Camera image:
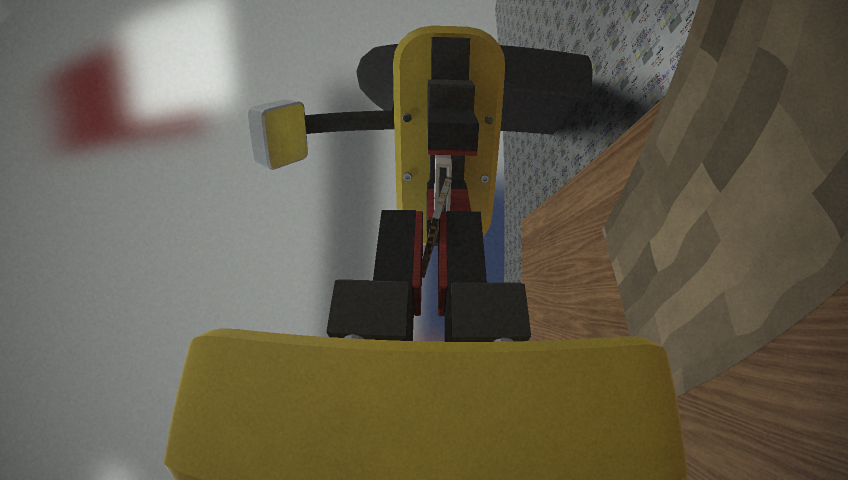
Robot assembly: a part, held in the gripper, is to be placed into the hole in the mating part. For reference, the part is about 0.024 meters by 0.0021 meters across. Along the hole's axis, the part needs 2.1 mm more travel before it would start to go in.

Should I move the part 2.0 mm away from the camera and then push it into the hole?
No. That move goes the wrong way. Tilt the part's rear end 9 deg right, pivoting on its leading end. Roll it 11 deg counterclockwise, as seen from its rear end. Move the part 2.0 mm towards the camera. Then slide it straight in.

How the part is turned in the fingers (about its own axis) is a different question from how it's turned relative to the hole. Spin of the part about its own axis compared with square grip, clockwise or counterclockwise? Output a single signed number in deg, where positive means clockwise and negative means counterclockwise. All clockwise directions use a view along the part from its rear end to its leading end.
11

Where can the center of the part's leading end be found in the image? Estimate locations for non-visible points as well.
(442, 204)

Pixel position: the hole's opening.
(442, 197)

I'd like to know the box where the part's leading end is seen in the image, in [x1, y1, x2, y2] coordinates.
[433, 176, 451, 229]

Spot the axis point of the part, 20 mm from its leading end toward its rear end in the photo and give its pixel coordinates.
(434, 230)

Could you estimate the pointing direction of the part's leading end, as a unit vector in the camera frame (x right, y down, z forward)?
[0.18, -0.55, 0.82]

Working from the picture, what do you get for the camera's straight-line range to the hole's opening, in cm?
14.5 cm

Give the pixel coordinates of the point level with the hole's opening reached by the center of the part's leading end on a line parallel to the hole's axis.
(442, 201)

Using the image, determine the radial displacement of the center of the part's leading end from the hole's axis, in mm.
2.0

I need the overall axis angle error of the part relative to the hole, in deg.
9
